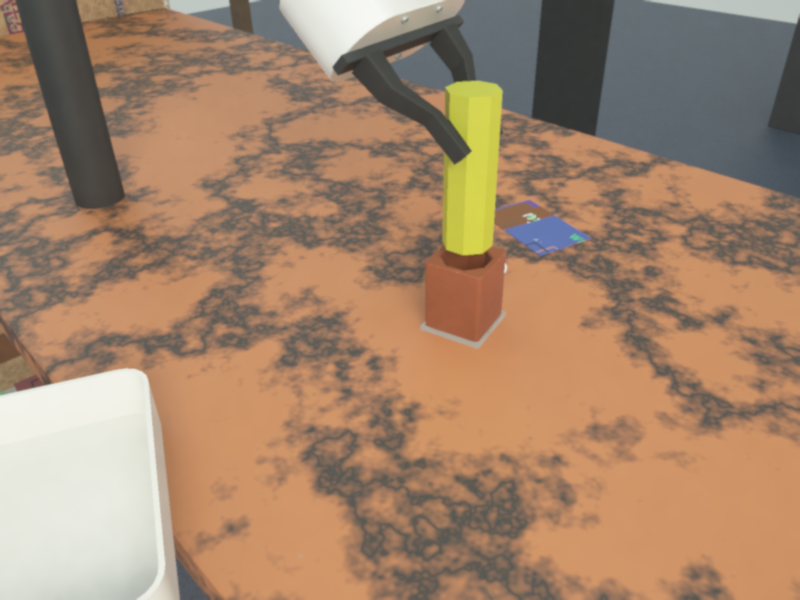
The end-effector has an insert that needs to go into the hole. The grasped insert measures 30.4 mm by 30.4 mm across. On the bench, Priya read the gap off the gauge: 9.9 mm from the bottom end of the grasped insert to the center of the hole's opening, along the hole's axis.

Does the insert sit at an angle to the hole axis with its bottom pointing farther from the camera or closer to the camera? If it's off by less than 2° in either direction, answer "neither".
neither
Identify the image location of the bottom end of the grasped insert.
(467, 243)
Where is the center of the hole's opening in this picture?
(466, 256)
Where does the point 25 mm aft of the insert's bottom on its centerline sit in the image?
(468, 208)
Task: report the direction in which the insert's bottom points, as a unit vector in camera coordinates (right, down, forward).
[0.02, 0.84, 0.55]
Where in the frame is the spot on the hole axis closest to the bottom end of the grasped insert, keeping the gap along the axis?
(466, 243)
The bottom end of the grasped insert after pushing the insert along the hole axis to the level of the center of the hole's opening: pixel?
(466, 256)
